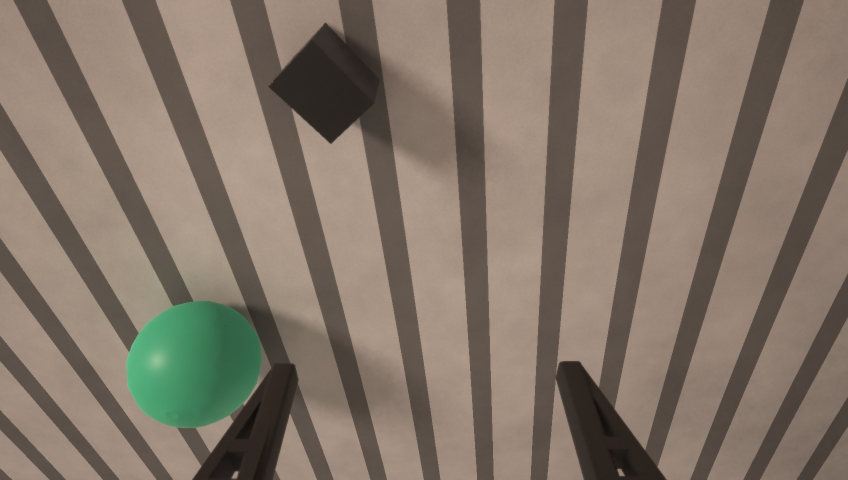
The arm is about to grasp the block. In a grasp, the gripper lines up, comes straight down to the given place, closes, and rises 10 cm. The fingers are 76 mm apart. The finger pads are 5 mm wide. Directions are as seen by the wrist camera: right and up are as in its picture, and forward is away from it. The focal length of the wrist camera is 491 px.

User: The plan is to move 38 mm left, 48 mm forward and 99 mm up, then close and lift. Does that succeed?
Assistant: Yes

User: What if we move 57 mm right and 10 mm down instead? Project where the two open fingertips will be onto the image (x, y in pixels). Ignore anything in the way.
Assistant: [492, 404] and [752, 402]

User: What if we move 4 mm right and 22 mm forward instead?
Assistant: [325, 353] and [550, 352]

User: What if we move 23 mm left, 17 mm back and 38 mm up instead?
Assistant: [191, 240] and [487, 238]

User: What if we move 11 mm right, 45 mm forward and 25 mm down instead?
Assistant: [356, 405] and [554, 403]

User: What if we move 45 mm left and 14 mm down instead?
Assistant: [144, 420] and [403, 418]

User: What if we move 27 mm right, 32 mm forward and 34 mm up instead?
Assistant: [396, 251] and [609, 249]

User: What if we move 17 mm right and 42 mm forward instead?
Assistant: [370, 341] and [571, 340]
